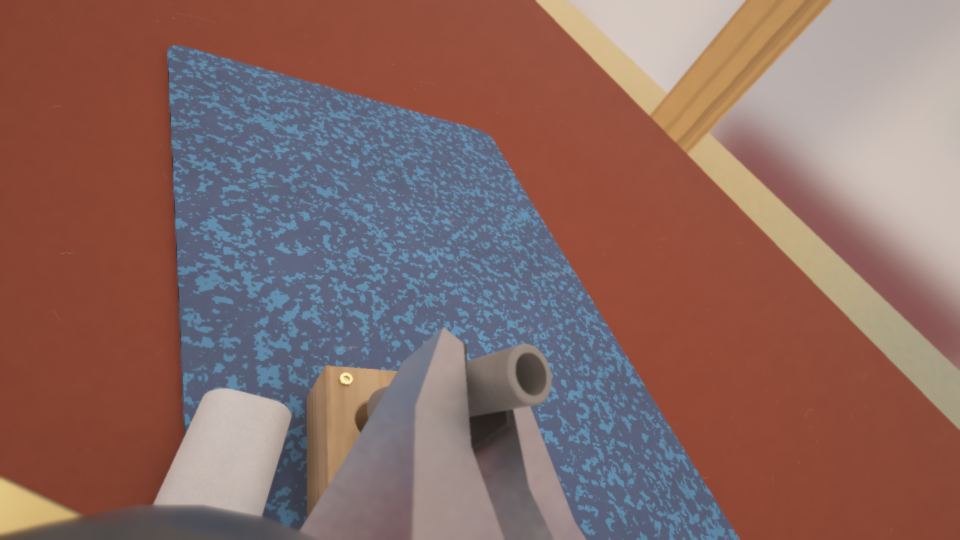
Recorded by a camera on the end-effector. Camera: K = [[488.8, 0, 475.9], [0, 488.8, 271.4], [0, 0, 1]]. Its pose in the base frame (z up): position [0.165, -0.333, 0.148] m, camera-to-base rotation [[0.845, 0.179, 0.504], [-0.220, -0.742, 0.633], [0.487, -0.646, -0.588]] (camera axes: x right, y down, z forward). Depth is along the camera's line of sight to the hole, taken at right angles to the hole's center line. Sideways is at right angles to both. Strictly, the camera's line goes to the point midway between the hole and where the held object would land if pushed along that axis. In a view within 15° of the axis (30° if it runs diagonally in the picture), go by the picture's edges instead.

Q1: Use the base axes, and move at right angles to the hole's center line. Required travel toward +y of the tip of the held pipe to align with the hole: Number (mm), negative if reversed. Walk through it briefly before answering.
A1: Move to the right ≈ -0.3 mm, along [0.76, -0.65, 0.00]
Move further from the camera ≈ 1.5 mm, along [0.65, 0.76, 0.00]
y: -0.3 × -0.65 + 1.5 × 0.76 = 1.3 mm
Answer: 1.3
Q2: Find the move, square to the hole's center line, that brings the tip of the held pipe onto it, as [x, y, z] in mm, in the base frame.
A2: [0.7, 1.4, 0.0]
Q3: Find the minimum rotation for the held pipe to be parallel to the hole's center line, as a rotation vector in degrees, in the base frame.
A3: [-21, -6, 0]
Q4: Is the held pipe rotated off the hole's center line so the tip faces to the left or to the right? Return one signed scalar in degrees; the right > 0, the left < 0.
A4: -18
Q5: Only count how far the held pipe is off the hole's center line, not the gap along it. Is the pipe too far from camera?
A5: No
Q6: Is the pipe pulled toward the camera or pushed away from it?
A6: pulled
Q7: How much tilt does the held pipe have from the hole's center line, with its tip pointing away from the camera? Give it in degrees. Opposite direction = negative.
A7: 12
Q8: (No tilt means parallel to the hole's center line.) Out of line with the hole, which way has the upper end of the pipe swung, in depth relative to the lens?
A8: Toward the lens
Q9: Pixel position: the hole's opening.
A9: (376, 419)
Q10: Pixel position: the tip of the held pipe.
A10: (386, 408)
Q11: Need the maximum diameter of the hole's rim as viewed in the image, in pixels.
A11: 42
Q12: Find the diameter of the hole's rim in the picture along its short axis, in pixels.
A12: 37
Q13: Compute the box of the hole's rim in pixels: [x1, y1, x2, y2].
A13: [355, 401, 395, 439]
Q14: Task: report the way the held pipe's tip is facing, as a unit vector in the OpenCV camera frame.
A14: [-0.62, 0.32, 0.72]
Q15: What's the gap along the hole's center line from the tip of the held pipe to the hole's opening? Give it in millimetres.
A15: 9.4 mm
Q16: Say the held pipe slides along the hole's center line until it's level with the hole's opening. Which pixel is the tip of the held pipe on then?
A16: (374, 424)
